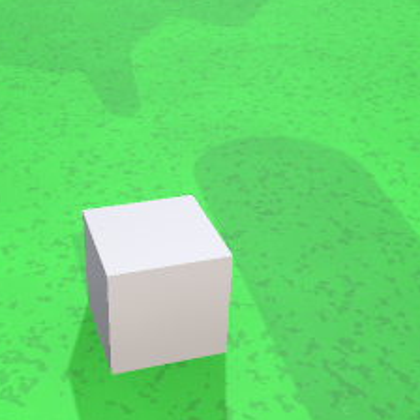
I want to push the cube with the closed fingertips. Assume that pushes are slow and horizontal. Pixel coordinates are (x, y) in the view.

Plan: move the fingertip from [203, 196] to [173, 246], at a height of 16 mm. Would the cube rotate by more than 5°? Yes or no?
Yes
